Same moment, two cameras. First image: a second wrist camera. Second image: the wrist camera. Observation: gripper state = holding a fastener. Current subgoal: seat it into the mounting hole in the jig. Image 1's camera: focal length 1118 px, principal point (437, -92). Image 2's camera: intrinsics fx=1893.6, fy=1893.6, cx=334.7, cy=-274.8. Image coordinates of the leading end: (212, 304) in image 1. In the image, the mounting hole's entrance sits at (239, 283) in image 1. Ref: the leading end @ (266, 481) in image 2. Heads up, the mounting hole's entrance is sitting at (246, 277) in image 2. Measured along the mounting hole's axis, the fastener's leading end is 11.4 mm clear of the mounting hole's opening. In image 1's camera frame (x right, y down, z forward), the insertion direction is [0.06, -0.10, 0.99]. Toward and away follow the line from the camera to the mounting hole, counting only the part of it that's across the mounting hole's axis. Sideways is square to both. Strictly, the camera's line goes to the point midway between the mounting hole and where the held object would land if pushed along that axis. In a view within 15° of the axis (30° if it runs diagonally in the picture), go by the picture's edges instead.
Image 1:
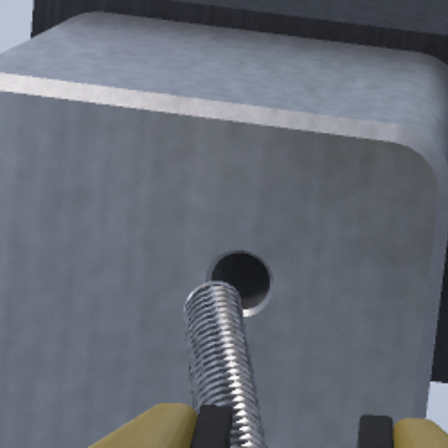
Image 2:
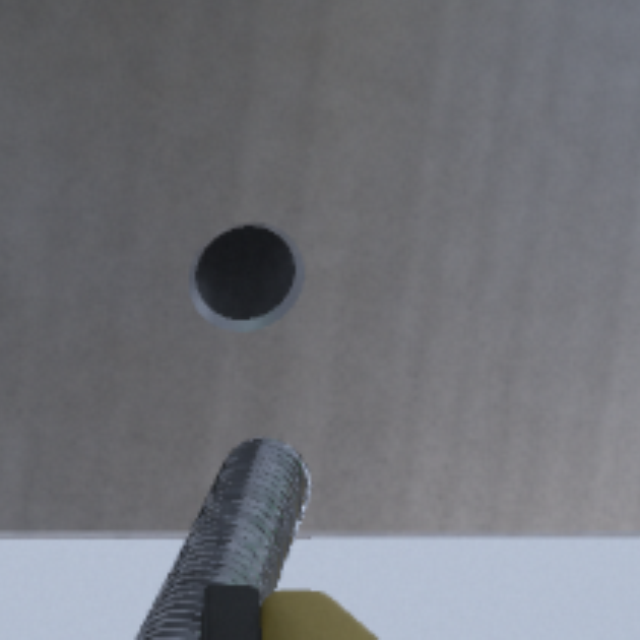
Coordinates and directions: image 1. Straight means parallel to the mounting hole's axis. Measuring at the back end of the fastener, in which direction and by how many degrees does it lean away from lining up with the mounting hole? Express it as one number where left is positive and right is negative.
-21°
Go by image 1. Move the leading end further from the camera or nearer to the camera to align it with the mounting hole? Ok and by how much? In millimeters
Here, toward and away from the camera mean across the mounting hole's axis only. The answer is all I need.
4 mm further
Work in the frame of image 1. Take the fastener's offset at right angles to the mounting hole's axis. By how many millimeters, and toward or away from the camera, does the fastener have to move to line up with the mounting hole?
4 mm away from the camera.
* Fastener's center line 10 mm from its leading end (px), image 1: (225, 400)
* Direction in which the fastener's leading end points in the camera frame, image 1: [-0.27, -0.26, 0.93]
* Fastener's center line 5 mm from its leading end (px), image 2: (243, 533)
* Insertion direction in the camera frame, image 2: [-0.19, -0.18, 0.97]
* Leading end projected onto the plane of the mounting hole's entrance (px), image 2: (229, 348)
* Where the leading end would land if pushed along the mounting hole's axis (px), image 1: (249, 240)
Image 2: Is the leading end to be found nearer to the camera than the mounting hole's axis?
No
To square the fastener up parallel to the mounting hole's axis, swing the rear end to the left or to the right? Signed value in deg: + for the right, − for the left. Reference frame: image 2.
15
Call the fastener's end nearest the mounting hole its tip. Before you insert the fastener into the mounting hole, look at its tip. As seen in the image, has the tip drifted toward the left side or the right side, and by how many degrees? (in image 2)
The right side, 15 degrees
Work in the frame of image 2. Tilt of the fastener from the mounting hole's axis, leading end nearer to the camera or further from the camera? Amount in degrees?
15° further
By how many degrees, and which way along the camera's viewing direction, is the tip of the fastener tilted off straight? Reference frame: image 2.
15° away from the camera
